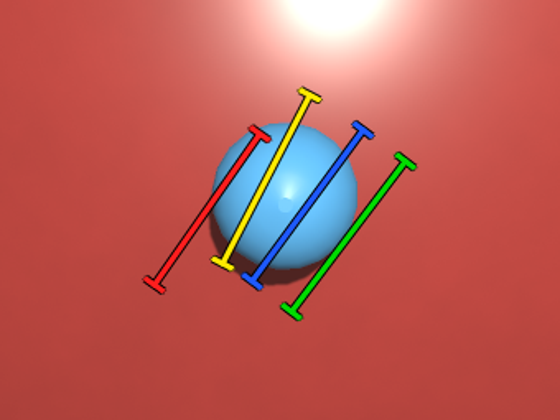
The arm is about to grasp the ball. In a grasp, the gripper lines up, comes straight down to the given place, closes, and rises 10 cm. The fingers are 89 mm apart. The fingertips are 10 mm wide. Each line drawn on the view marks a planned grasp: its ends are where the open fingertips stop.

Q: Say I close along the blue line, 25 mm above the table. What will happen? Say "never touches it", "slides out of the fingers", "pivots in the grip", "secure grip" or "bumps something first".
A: secure grip
